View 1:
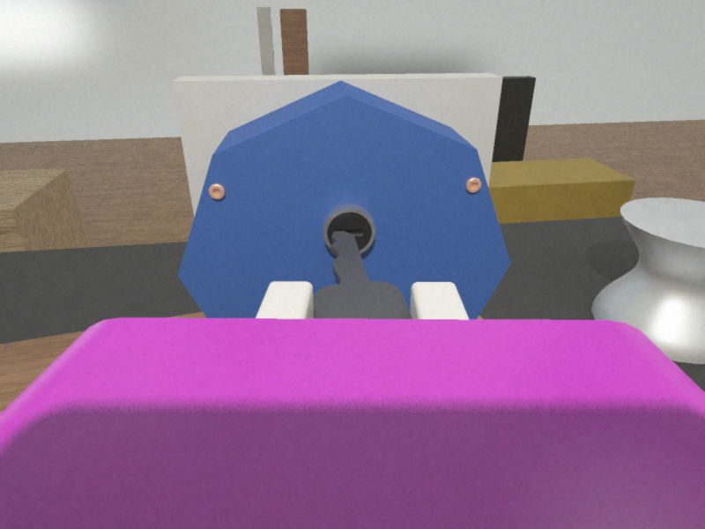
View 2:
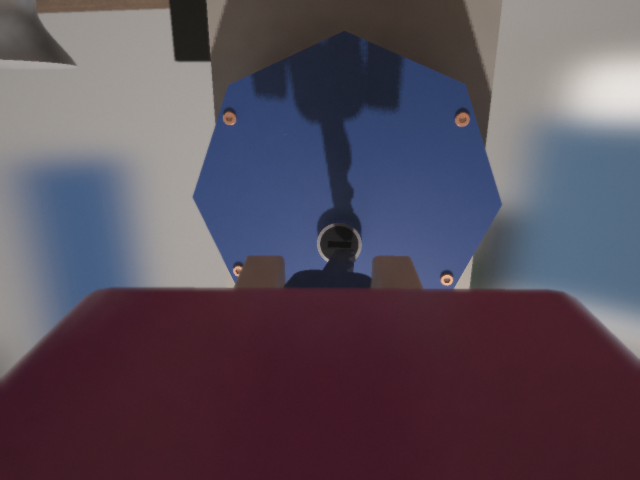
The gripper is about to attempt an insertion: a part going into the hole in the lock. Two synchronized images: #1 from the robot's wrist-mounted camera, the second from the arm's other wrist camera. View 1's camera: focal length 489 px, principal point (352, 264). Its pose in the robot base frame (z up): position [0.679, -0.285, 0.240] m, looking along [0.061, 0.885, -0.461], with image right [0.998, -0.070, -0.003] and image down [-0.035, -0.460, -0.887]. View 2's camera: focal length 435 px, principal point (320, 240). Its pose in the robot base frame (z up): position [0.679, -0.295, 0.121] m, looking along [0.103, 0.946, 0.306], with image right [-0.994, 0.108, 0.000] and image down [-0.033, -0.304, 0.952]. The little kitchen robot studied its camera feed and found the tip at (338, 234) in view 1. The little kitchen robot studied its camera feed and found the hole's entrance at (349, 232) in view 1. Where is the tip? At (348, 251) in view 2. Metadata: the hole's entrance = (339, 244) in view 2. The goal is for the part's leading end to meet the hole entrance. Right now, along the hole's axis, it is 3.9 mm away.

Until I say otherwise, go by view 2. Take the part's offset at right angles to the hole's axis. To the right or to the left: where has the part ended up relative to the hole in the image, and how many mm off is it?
To the right, 4.0 mm

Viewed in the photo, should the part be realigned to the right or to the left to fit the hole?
Left

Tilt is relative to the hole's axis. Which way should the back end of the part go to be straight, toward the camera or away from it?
Away from the camera, by 4°.

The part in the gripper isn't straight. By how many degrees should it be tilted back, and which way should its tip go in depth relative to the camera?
4°, tip toward the camera

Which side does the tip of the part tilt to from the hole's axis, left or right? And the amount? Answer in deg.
6° right

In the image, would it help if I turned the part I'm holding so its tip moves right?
No

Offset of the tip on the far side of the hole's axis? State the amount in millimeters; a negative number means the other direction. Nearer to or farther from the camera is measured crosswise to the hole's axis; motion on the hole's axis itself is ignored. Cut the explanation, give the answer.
0.9
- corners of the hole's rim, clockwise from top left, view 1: (335, 229), (363, 229), (363, 236), (335, 236)
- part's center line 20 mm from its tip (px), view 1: (347, 266)
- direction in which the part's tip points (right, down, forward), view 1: [-0.16, -0.53, 0.83]
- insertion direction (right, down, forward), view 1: [-0.07, -0.46, 0.89]
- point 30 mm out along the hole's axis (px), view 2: (333, 273)
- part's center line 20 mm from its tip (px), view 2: (340, 266)
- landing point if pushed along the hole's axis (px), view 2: (349, 248)
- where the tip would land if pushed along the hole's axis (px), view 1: (338, 229)

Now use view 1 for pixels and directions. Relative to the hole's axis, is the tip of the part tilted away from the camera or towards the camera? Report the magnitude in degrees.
5° towards

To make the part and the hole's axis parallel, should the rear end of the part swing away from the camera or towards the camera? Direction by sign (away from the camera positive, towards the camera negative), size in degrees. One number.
-5
